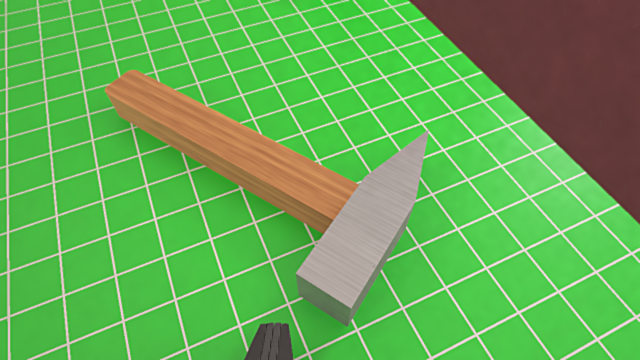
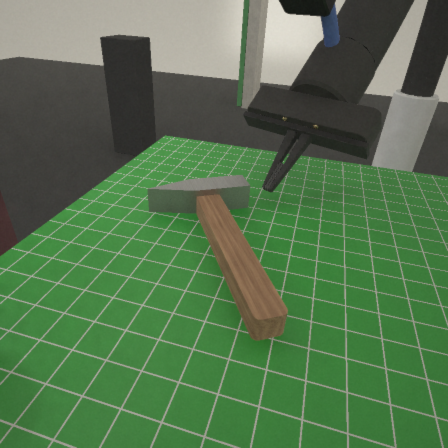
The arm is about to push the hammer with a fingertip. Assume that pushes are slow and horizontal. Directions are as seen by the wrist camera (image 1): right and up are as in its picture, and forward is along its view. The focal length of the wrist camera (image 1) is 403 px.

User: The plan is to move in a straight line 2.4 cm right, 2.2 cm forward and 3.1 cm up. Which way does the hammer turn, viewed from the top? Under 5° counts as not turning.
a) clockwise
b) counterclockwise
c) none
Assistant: c

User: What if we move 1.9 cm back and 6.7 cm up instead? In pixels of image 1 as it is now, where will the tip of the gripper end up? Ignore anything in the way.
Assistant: (267, 138)

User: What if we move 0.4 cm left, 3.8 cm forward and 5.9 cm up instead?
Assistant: (276, 168)
